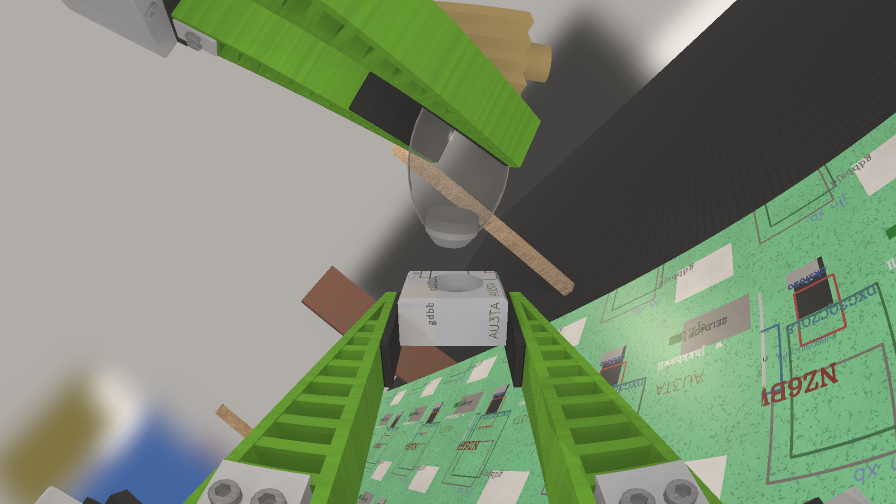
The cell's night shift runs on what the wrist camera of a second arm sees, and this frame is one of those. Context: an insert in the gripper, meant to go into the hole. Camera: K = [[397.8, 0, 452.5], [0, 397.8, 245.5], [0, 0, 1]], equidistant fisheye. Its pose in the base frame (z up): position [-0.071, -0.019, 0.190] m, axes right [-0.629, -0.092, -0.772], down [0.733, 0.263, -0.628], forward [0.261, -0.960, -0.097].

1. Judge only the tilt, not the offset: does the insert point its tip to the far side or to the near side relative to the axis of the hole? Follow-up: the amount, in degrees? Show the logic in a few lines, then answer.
If it were straight, the insert would be seen about 77° from end-on
It's seen about 67° from end-on
Its tail end leans 77 - 67 = 10° to the near side, so its tip points to the far side
=> far side, 10°
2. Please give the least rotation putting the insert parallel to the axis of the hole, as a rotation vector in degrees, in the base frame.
[6, 7, 7]
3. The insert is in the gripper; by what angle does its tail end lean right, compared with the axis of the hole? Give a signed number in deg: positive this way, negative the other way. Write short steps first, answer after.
Tip at [450, 241]
50 mm back along its center line: [466, 87]
If it were straight, that would be at [450, 88]
The difference has a component of 16.2 px right
At about 3.24 px/mm, that's 16.2 / 3.24 = 5.0 mm
Its tail end leans asin(5.0 / 50) = 6° that way, so its tip points left
=> 6
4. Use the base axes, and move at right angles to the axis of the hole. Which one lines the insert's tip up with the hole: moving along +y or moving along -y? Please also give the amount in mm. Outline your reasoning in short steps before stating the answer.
Move right ≈ 1.8 mm, along [-0.63, -0.09, -0.77]
Move to the far side ≈ 0.6 mm, along [0.08, -1.00, 0.05]
y: 1.8 × -0.09 + 0.6 × -1.0 = -0.8 mm
=> -y, 0.8 mm
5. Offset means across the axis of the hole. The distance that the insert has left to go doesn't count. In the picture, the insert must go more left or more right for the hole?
More right
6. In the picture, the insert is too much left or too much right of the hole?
Too much left
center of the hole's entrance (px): [455, 282]
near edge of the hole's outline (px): [455, 291]
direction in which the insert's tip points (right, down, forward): [-0.10, 0.91, 0.39]
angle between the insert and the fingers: 60°
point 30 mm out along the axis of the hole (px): [455, 194]
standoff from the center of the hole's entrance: 14.5 mm
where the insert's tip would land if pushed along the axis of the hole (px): [450, 282]
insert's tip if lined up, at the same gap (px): [455, 240]
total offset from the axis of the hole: 1.9 mm
